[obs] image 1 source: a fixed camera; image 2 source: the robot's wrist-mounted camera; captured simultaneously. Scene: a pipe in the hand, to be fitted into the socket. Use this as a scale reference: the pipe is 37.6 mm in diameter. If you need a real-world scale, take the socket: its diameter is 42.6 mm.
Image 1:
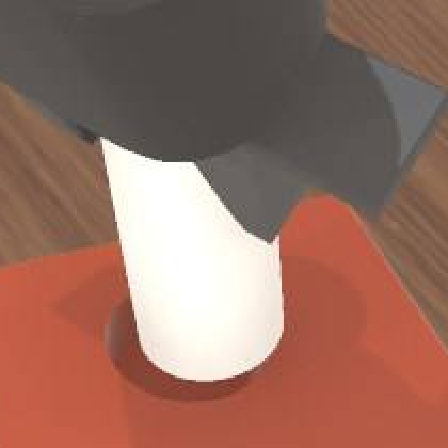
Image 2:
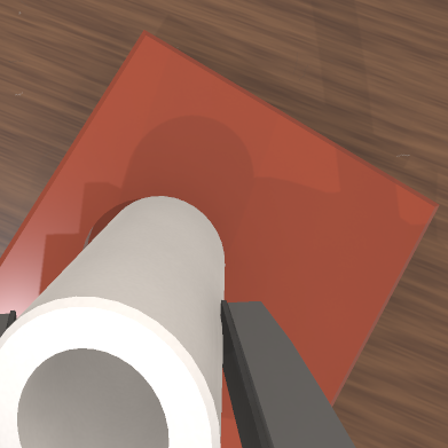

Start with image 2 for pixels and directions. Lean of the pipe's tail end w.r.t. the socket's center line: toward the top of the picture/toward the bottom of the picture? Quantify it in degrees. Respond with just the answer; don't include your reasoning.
6.2° down
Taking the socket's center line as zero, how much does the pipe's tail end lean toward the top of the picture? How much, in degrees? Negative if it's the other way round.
-6.2
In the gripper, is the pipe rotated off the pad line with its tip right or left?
right
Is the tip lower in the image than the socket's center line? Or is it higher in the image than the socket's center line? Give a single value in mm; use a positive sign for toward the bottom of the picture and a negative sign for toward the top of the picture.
-3.9
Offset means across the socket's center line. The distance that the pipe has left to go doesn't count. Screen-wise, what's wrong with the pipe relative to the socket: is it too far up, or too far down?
It's too far up on the screen.
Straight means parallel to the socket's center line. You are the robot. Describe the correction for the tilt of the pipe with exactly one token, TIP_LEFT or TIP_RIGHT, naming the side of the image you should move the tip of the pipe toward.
TIP_LEFT
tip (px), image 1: (210, 326)
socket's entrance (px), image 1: (185, 339)
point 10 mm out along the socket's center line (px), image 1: (189, 313)
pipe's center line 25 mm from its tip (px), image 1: (201, 256)
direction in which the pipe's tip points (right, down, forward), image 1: [0.18, 0.61, 0.77]
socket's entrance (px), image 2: (147, 267)
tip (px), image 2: (162, 257)
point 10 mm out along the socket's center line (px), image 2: (148, 274)
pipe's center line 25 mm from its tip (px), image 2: (150, 285)
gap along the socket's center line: 5.2 mm
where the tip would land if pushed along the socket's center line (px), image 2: (161, 254)
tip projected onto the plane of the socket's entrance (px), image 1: (208, 339)
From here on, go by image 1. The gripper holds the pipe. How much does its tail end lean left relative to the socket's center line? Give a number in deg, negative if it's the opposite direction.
11.7
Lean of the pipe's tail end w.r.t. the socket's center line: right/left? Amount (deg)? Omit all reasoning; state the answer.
11.7° left
